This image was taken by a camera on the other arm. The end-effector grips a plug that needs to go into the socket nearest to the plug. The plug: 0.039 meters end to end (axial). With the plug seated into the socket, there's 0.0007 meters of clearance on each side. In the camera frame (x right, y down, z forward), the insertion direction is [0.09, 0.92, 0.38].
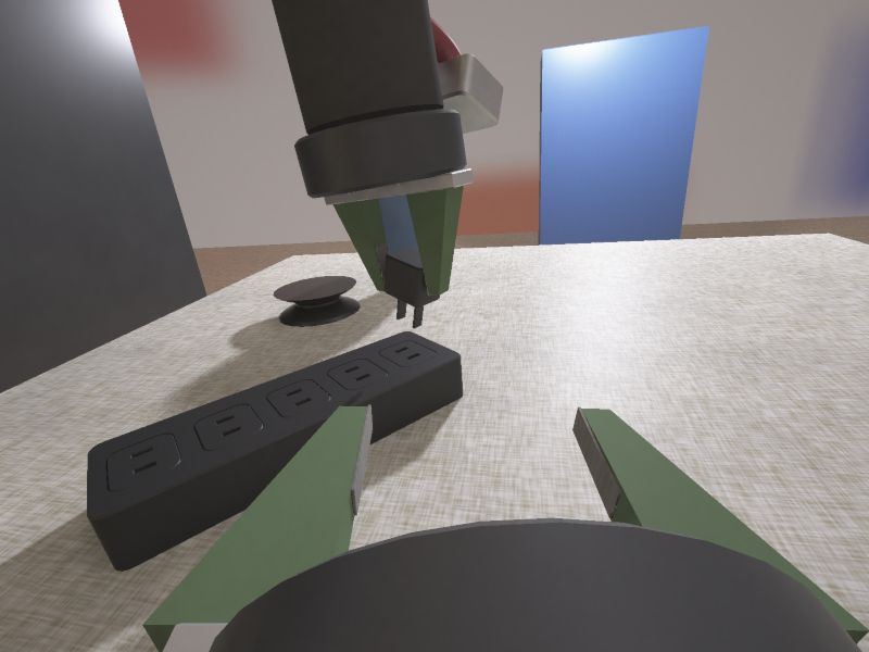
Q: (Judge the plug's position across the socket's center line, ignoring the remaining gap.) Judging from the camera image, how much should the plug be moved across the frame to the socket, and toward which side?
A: 2.9 mm toward the left
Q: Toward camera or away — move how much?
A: 3.2 mm away from the camera.
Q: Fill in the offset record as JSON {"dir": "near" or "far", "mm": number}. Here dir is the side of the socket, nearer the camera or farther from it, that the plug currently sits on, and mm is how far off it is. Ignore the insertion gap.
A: {"dir": "near", "mm": 3.2}
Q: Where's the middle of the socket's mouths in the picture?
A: [407, 353]
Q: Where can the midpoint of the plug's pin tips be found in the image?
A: [408, 322]
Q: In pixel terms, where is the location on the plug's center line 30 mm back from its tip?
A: [413, 274]
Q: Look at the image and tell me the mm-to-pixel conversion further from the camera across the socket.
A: 0.7
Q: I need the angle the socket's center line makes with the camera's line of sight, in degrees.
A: 65°
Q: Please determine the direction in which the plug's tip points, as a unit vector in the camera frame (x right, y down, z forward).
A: [-0.11, 0.87, 0.48]
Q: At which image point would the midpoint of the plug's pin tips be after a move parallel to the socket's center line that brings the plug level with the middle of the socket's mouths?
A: [412, 354]
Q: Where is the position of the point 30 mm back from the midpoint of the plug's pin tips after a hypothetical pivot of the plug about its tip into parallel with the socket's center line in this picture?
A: [403, 271]
